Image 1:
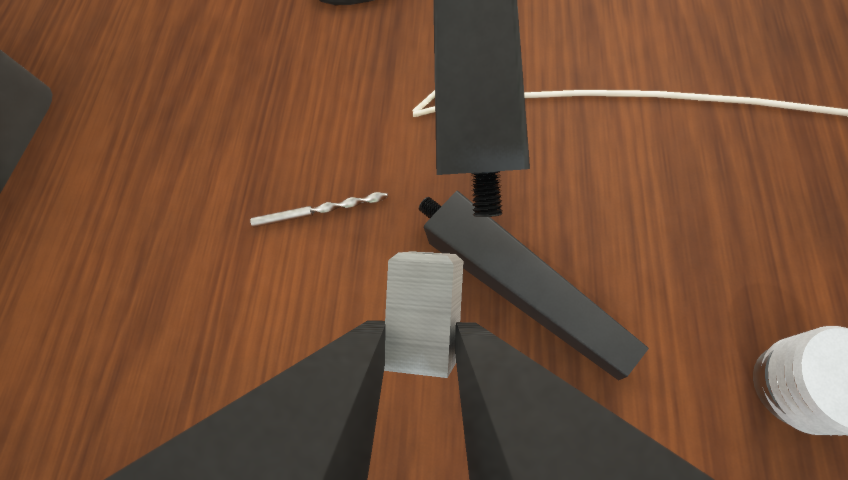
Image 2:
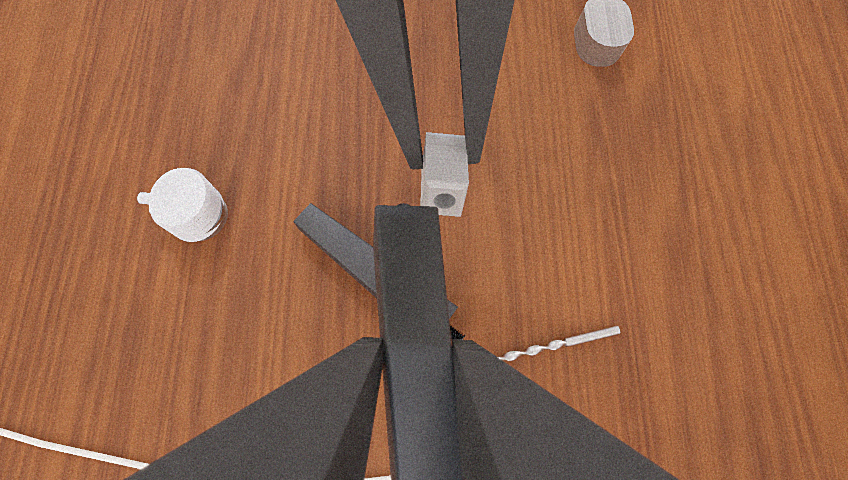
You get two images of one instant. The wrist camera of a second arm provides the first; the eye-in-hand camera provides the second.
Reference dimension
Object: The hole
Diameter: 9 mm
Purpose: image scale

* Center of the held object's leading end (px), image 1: [487, 215]
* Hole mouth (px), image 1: [427, 253]
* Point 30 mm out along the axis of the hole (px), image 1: [432, 145]
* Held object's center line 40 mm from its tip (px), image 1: [479, 54]
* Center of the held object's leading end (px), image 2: [403, 211]
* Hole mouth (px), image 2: [444, 201]
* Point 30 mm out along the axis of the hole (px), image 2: [445, 261]
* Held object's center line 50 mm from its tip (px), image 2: [412, 312]
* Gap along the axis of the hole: 11.1 mm
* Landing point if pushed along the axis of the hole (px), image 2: [404, 190]
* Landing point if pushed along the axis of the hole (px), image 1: [485, 257]
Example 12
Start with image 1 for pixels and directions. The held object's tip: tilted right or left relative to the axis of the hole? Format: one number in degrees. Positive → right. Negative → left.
6
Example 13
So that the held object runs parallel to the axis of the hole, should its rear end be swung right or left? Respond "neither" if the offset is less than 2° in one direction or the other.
Right
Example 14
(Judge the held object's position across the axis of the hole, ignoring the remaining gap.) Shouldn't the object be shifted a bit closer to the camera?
No
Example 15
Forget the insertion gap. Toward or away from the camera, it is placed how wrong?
Too much toward the camera
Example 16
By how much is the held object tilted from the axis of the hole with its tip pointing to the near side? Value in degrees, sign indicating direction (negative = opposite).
-10
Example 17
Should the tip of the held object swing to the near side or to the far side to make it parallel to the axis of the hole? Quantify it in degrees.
Near side, 10°
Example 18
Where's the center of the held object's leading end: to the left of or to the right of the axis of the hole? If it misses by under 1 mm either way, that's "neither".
Right
